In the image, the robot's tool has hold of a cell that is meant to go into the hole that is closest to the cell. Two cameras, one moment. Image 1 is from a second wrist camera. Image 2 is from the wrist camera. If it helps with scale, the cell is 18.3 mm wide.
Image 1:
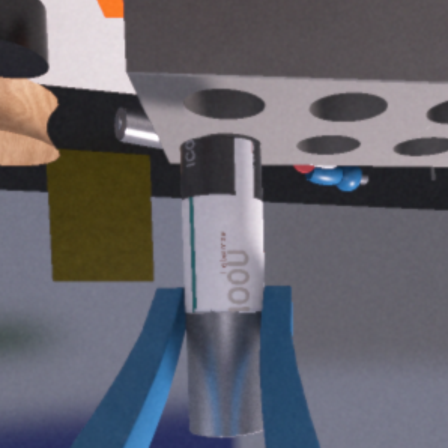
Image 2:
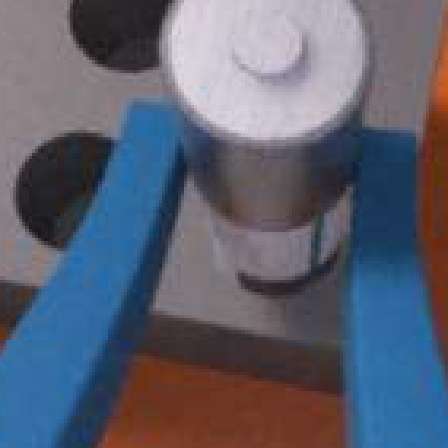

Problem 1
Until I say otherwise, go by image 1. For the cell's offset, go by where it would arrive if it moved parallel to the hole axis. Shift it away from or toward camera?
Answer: Away

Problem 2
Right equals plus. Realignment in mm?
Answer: 1.2 mm

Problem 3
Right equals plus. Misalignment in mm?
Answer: -1.2 mm

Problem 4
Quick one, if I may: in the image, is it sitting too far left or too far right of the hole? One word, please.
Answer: left
